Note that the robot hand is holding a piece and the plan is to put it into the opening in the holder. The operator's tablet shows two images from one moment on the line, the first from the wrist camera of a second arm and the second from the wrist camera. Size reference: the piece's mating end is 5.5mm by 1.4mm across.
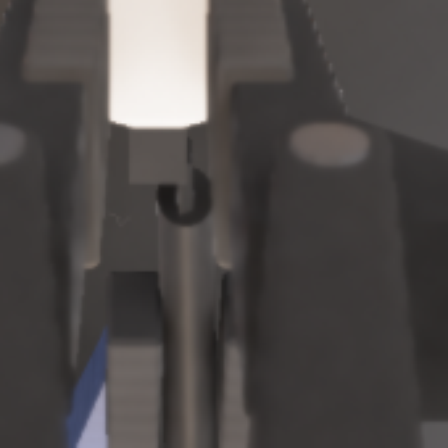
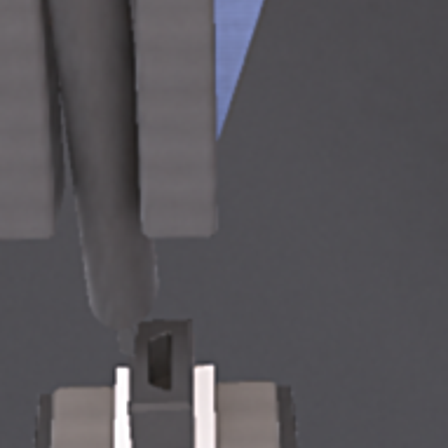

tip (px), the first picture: (184, 150)
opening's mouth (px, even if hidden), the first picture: (158, 155)
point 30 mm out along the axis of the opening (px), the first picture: (158, 413)
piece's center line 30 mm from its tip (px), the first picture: (189, 396)
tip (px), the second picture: (128, 334)
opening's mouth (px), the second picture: (160, 360)
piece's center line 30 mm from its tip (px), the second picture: (92, 24)
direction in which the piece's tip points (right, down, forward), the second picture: [0.04, 0.78, 0.63]
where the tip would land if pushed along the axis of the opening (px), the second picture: (129, 341)
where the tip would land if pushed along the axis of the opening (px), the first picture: (184, 142)
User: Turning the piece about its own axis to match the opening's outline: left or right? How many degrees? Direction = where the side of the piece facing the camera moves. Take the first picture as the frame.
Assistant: left, 1°
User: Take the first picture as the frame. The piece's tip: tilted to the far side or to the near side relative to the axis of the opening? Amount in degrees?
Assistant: near side, 2°
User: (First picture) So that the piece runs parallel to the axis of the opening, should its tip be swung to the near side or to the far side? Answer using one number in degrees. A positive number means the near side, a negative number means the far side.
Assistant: -2
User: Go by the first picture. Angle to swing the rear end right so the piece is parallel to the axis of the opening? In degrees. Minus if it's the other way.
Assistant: -1
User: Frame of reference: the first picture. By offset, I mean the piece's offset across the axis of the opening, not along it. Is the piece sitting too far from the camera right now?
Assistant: Yes
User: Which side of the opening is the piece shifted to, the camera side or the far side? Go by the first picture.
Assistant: The far side, 2.1 mm.
